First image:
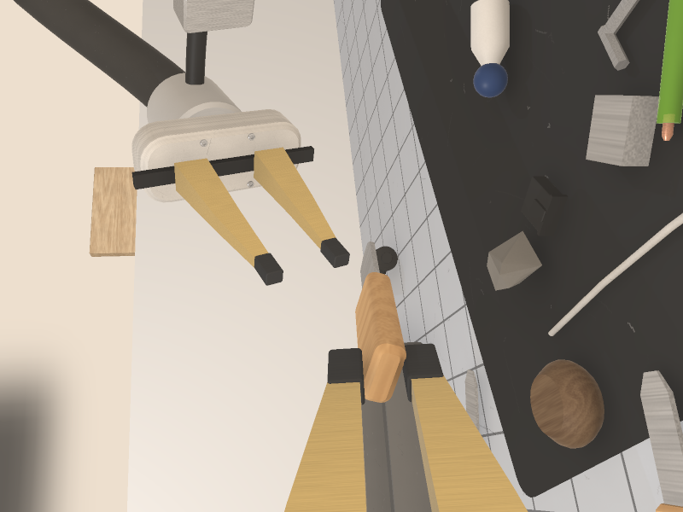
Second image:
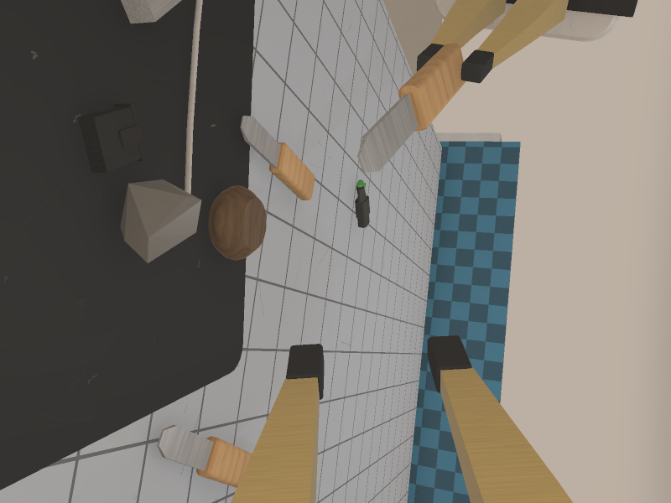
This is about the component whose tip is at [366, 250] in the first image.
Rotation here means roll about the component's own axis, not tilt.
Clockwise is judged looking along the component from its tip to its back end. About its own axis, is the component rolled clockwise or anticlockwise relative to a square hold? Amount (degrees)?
19.5° anticlockwise
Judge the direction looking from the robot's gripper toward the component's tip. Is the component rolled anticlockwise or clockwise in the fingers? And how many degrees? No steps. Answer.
19.5° clockwise
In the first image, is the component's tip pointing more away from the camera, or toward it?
away
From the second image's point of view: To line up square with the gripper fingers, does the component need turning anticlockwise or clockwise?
clockwise
